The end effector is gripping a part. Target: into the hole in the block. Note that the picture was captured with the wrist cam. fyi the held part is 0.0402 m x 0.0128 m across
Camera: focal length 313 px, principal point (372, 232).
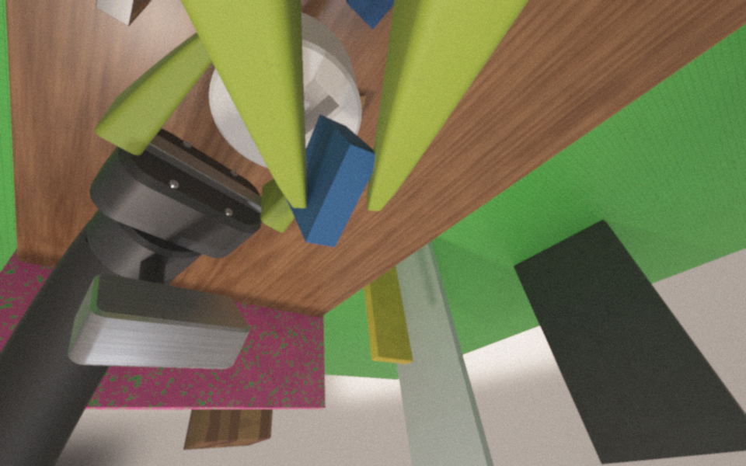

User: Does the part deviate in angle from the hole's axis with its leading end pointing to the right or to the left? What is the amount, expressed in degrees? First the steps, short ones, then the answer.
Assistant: Leading end at (315, 162)
30 mm back along its center line: (337, 193)
If it were straight, that would be at (317, 212)
The difference has a component of 19.2 px to the right
At about 2.64 px/mm, that's 19.2 / 2.64 = 7.3 mm
Its back end leans asin(7.3 / 30) = 14° that way, so its leading end points to the left
Final answer: 14° left
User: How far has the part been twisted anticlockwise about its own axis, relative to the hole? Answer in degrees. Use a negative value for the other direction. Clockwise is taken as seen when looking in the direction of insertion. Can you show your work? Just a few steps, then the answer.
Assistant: Across its leading end, its midline runs from (298, 201) to (333, 119)
Matched to the hole, that would run from (286, 195) to (345, 128)
So it's rolled about 19° anticlockwise
Final answer: 19
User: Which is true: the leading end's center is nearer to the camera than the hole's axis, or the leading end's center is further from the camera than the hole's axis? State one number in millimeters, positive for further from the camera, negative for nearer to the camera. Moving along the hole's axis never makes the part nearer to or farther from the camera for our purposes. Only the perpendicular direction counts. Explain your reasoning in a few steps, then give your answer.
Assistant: Leading end at (315, 162), hole at (297, 123)
Gap along the axis ≈ 35.6 mm
Pushed straight in, it lands at (313, 118)
Its miss has a component of 5.5 px nearer to the camera
Scale that way ≈ 1.75 px/mm
Offset = 5.5 / 1.75 = 3.1 mm
Final answer: -3.1
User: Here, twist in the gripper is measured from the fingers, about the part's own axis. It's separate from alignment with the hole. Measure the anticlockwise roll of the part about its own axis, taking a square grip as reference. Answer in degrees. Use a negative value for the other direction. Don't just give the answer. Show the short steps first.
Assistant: Across its leading end, its midline runs from (298, 201) to (333, 119)
Square in the fingers, that would run from (315, 202) to (315, 116)
So it's rolled about 23° clockwise
Final answer: -23
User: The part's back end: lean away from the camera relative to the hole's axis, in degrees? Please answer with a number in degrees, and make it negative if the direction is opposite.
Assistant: -16
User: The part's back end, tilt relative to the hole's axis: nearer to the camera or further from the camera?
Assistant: nearer
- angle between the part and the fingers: 71°
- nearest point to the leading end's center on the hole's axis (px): (296, 167)
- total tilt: 21°
